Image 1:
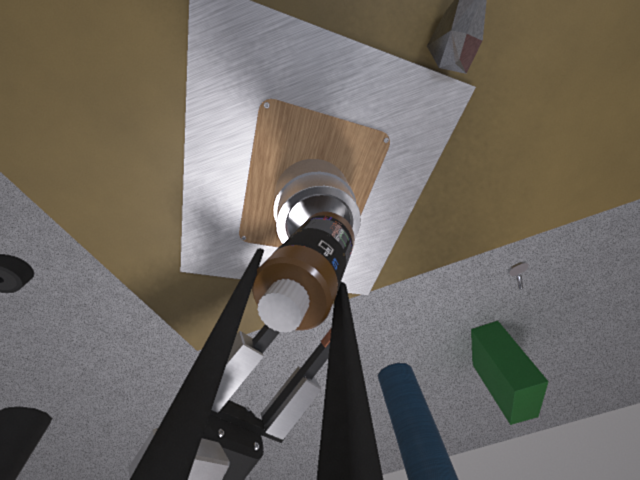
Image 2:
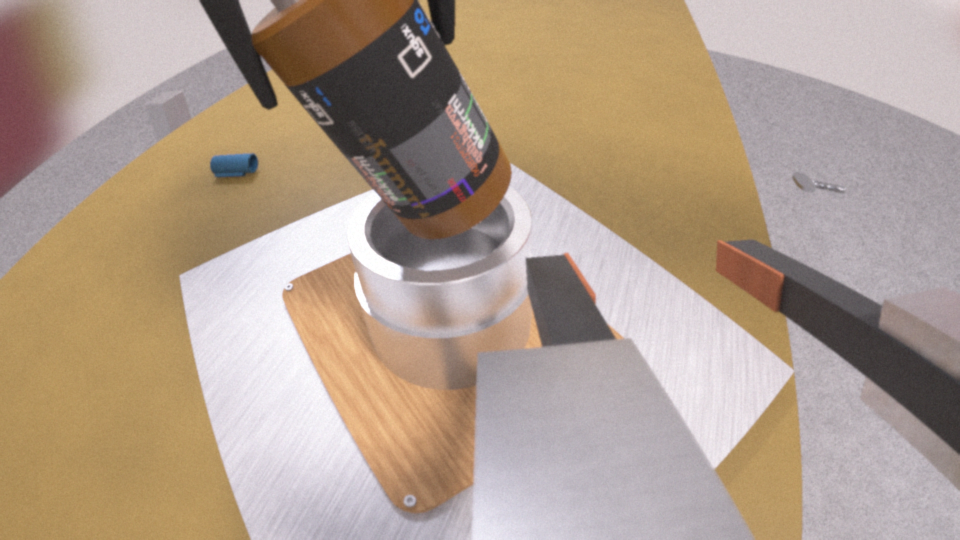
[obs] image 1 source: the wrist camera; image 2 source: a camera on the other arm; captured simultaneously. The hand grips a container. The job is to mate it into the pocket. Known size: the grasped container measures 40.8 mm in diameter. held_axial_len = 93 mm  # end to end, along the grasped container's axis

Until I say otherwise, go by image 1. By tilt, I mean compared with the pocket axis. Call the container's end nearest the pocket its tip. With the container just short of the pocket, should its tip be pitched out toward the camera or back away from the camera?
Out toward the camera

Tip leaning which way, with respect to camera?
Away from the camera.

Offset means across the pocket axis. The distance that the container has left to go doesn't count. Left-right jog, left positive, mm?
3.9 mm

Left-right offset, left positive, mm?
-3.9 mm

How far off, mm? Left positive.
-3.9 mm

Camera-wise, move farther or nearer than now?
Nearer

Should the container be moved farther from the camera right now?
No

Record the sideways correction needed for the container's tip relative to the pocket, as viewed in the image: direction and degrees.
Left, 19°
